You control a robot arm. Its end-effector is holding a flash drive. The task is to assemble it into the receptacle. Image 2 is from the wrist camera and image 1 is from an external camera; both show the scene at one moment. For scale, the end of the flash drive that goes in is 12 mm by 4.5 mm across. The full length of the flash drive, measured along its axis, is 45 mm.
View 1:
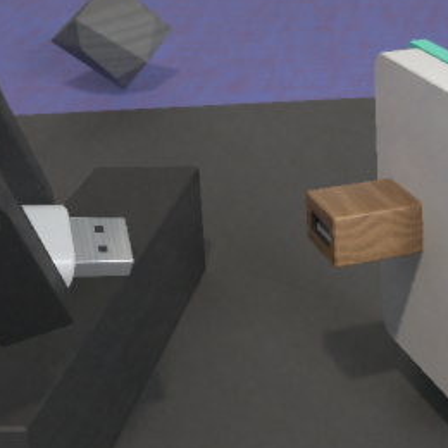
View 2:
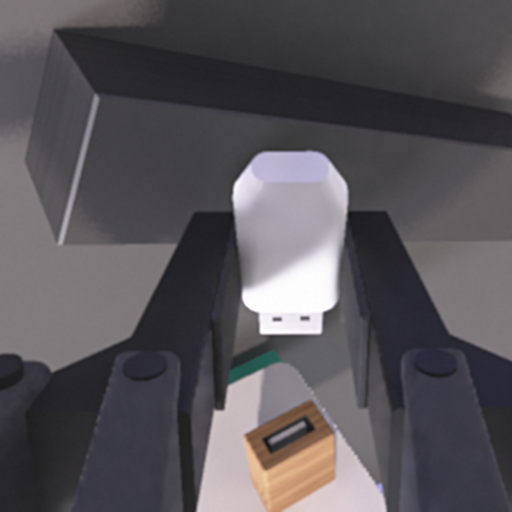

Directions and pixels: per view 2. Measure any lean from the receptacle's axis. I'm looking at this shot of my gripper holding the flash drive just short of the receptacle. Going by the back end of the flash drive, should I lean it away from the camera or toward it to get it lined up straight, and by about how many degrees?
Away from the camera, 11°

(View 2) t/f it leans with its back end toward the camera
true

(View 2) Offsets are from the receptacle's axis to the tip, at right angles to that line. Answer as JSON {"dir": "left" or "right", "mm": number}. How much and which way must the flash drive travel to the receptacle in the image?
{"dir": "left", "mm": 2.5}

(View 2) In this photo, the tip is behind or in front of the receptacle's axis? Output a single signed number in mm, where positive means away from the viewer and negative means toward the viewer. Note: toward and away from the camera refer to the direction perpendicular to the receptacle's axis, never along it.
-1.9

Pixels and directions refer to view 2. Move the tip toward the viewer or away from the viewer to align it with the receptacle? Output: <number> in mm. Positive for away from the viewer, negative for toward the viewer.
1.9

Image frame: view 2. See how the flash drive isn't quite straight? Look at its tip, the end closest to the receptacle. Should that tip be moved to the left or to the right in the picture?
Right

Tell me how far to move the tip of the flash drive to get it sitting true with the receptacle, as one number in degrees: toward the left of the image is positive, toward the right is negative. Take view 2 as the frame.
-2°

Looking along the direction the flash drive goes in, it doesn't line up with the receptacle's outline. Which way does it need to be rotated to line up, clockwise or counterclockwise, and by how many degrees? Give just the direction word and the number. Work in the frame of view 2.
counterclockwise 29

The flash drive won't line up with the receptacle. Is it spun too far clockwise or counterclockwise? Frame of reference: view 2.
It's spun 29° too far clockwise.
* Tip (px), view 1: (127, 246)
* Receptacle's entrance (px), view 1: (320, 229)
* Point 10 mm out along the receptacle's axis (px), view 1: (275, 236)
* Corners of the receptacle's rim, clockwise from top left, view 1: (310, 209), (329, 227), (329, 249), (311, 230)
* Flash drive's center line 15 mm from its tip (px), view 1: (51, 246)
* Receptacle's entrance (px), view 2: (288, 433)
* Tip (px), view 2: (291, 324)
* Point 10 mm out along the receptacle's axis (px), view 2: (286, 408)
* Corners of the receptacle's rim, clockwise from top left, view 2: (261, 438), (306, 414), (316, 429), (270, 454)
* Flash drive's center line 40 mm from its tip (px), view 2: (290, 189)
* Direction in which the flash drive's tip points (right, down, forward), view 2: [-0.02, 0.70, 0.71]
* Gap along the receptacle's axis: 40.5 mm
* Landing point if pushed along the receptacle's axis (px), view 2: (299, 440)
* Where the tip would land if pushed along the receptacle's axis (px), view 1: (317, 214)

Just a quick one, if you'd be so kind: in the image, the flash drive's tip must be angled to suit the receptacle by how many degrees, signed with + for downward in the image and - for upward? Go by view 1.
-9°

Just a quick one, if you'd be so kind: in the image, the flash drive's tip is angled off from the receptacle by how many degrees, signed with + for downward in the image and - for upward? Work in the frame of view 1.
+9°
